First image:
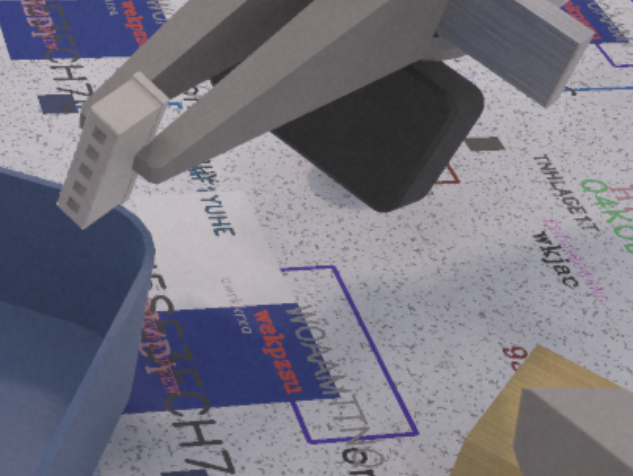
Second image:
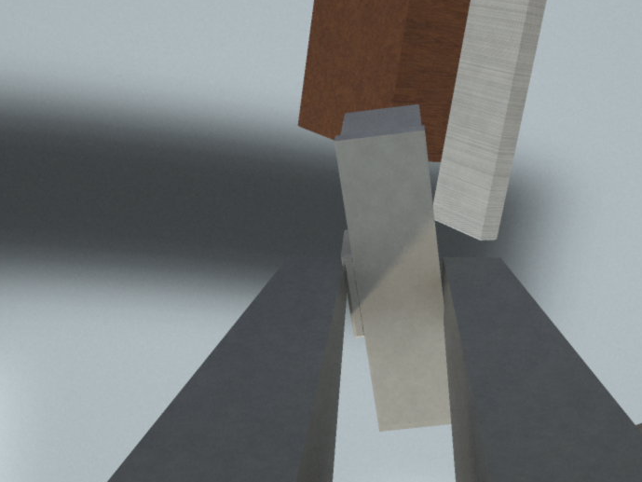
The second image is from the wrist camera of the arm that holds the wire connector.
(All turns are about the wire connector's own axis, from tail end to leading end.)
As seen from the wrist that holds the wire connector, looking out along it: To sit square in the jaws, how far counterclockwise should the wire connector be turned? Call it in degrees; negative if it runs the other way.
-7
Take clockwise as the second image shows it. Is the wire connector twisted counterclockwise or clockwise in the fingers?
Counterclockwise
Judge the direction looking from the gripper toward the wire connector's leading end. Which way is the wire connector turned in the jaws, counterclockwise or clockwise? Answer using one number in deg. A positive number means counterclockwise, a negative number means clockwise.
7
